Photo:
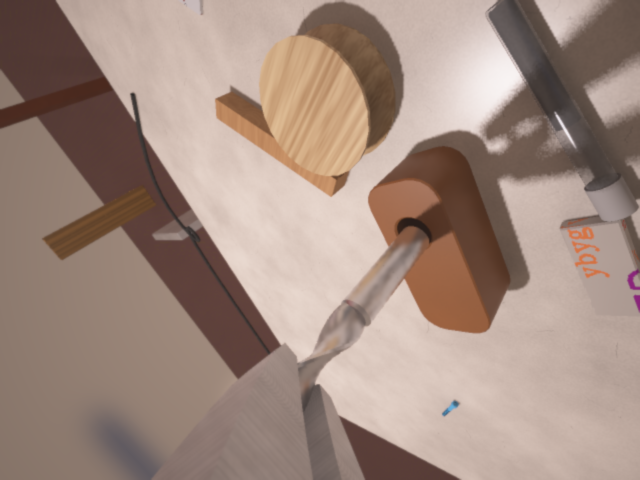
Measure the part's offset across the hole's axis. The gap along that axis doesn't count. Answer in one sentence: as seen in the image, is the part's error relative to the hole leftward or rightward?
Its error is rightward.

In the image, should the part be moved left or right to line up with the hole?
Left

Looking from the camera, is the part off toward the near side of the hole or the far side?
Near side
